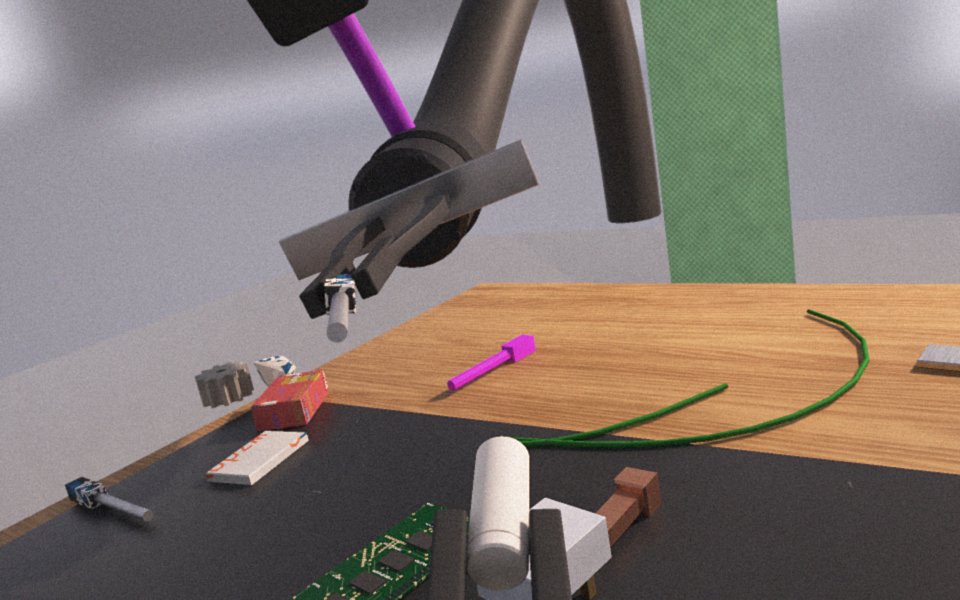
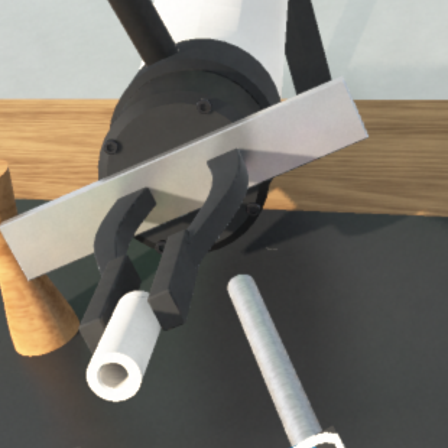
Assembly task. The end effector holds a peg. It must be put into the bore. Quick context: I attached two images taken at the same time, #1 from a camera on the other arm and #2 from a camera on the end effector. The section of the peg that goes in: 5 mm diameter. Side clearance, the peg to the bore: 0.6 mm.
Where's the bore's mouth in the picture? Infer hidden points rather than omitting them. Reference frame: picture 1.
(502, 458)

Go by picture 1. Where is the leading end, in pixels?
(336, 332)

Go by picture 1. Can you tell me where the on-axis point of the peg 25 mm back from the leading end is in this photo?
(338, 313)

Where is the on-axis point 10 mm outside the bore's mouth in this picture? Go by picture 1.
(503, 431)

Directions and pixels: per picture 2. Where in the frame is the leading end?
(241, 286)

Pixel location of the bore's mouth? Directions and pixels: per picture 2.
(113, 376)

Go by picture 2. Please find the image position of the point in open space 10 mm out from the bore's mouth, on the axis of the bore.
(103, 400)

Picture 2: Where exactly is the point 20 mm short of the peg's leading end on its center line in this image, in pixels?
(268, 349)

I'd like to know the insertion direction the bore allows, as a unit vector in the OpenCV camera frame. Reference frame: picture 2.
[0.03, -0.35, 0.94]

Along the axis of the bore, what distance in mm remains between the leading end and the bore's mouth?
25 mm

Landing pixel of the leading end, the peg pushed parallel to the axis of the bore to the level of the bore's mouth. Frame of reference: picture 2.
(252, 236)

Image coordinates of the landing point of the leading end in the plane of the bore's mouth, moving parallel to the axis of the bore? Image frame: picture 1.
(310, 387)

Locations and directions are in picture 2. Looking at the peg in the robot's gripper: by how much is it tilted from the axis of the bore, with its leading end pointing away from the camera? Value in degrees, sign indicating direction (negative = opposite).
-2

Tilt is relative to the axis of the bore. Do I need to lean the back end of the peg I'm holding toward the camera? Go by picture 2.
Yes.

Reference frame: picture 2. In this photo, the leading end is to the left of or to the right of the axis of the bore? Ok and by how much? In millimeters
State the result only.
18 mm right

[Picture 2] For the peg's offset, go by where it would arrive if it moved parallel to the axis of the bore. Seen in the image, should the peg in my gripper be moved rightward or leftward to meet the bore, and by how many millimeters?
Leftward, 18 mm

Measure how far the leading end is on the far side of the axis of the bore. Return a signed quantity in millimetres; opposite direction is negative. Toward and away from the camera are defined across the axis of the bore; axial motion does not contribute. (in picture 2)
-41

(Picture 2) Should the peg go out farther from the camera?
Yes

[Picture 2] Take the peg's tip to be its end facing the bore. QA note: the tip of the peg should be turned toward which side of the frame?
Right

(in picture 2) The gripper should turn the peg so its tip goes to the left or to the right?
So the tip goes to the right.

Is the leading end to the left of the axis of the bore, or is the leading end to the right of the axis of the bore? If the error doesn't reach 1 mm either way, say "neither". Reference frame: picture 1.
Left

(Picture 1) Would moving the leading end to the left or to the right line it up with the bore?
Right
